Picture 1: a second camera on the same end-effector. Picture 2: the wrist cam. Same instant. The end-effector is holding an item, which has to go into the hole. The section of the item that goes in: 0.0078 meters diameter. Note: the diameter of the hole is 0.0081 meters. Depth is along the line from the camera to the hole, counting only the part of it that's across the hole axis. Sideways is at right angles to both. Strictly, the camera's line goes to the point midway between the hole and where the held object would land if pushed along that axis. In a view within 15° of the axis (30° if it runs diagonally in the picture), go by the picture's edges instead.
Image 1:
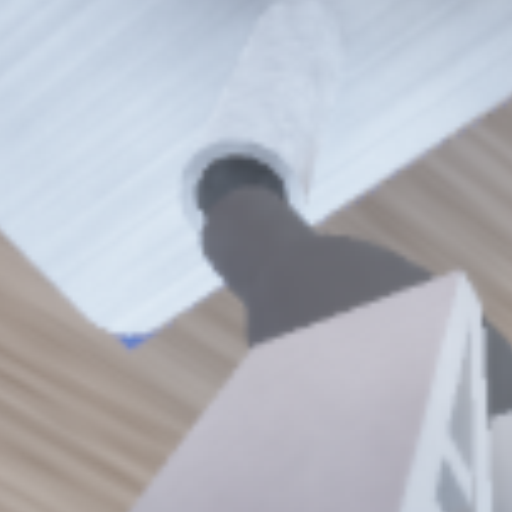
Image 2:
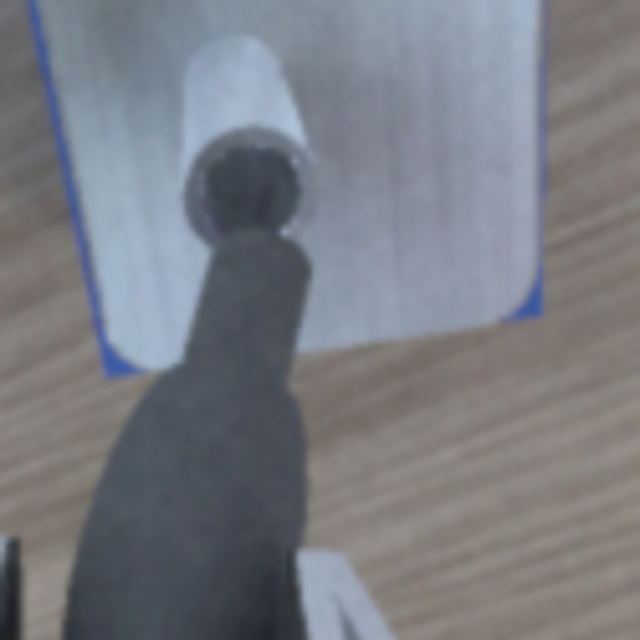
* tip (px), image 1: (245, 230)
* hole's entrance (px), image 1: (241, 198)
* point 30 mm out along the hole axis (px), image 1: (162, 403)
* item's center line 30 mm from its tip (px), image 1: (429, 424)
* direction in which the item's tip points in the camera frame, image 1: [-0.47, -0.43, 0.77]
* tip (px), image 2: (261, 263)
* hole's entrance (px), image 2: (250, 195)
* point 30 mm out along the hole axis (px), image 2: (276, 349)
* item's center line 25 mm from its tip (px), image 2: (189, 553)
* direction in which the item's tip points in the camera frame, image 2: [0.25, -0.85, 0.47]
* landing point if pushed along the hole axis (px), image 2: (255, 225)
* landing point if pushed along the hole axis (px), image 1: (262, 182)

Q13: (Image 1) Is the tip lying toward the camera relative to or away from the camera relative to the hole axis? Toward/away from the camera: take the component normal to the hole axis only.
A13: toward

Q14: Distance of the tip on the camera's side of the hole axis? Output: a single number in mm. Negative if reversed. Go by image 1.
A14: 2.2

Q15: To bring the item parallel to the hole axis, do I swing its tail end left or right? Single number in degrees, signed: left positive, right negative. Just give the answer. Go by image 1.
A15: 28.3

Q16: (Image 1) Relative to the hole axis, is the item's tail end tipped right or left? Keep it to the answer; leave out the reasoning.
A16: right

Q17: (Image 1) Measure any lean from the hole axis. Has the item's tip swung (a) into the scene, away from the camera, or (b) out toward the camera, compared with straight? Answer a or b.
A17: a

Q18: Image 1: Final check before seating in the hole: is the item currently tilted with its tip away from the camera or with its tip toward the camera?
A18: It is tilted with its tip 14.6° away from the camera.

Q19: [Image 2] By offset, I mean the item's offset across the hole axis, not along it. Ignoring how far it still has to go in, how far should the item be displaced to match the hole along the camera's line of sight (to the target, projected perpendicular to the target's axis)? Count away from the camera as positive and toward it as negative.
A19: -2.5 mm

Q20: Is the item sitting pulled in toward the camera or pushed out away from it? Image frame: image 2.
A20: Pushed out away from the camera, 2.5 mm.

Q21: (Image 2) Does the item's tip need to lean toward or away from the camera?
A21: It needs to lean away from the camera.

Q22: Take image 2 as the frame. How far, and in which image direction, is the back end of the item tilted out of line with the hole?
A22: 17.8° to the left

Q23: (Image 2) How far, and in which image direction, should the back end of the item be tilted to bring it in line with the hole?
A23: 17.8° to the right
